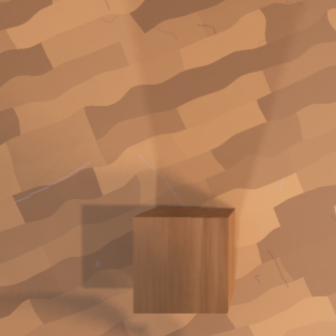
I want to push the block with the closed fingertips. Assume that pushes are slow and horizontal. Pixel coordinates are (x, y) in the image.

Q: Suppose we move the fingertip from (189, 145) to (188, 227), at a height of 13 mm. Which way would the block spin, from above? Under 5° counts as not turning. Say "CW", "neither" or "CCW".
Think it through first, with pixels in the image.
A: In the image, it goes mostly down.
The center of mass is at (188, 256).
The push's line passes through the center of mass.
Pushing down, through the center of mass, slides it with almost no turn.
Answer: neither
